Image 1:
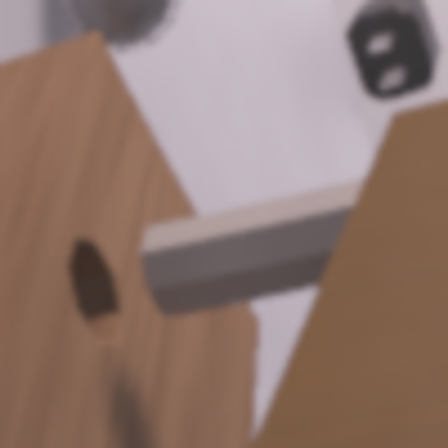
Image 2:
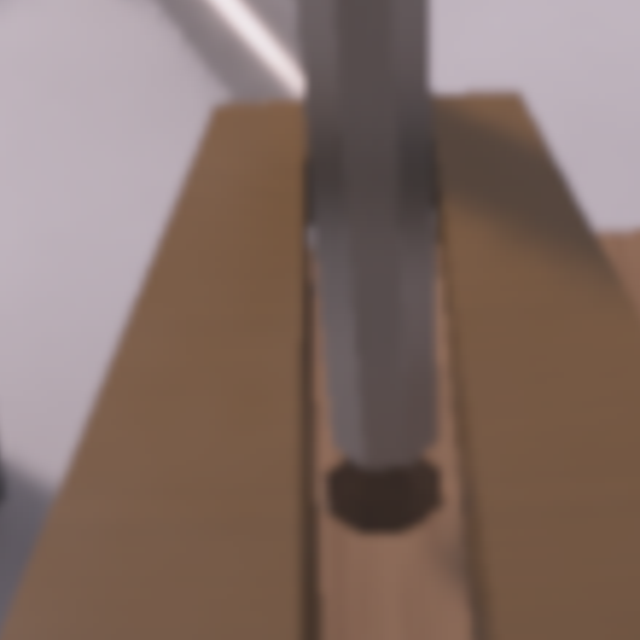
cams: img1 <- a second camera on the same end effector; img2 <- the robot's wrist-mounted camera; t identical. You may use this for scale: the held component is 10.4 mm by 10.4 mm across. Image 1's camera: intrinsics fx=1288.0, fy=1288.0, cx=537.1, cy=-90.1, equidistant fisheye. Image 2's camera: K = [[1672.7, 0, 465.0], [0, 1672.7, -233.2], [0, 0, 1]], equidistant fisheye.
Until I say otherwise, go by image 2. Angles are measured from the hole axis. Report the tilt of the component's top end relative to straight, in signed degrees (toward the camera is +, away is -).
+3.1°
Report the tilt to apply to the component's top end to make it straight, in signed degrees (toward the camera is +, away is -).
-3.1°
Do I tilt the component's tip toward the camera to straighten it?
Yes.
